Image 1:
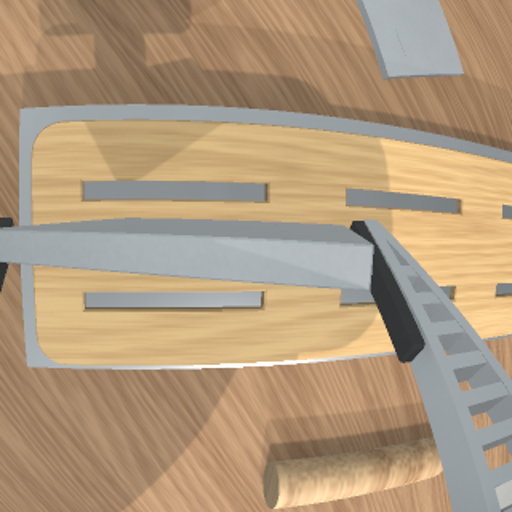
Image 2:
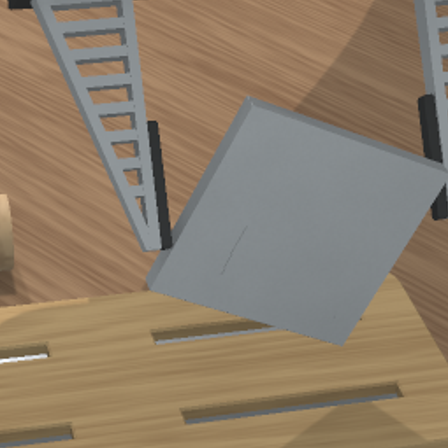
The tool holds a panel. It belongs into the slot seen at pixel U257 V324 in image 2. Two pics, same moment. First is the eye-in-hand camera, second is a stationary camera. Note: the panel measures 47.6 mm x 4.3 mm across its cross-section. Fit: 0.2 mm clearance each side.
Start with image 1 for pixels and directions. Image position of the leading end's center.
(229, 230)
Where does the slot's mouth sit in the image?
(176, 301)
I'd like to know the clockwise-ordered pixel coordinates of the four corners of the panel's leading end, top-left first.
(128, 217), (342, 224), (341, 246), (128, 236)
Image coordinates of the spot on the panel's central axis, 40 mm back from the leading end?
(156, 248)
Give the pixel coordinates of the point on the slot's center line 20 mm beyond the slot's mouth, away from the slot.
(185, 323)
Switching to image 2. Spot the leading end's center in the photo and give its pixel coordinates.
(245, 313)
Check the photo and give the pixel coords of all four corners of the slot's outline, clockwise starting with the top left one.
(151, 330), (356, 306), (362, 318), (156, 343)
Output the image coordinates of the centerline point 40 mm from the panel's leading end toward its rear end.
(337, 158)
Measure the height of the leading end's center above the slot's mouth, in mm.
18 mm
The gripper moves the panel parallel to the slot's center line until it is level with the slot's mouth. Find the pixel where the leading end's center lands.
(241, 381)
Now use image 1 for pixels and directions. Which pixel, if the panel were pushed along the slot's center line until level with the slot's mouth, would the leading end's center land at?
(213, 225)
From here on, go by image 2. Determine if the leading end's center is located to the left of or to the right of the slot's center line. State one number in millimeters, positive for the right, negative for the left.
-3
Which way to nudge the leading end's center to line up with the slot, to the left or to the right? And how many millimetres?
Right, 3 mm
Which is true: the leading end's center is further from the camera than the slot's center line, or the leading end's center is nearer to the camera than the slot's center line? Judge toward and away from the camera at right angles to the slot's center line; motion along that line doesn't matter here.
Nearer
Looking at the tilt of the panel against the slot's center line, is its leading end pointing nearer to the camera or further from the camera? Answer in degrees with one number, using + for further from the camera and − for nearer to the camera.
-8
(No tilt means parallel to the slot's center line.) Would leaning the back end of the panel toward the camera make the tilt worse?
No
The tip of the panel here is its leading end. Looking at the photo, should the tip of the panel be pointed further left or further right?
It should be pointed further right.
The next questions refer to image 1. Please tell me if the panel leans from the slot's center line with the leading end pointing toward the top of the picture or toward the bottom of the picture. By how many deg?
0 degrees
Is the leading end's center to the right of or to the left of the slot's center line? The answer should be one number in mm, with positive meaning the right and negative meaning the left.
9
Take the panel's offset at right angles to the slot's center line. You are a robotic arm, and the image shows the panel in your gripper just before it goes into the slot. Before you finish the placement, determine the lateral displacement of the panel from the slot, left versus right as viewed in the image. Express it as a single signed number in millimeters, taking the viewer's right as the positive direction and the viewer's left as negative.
+9 mm
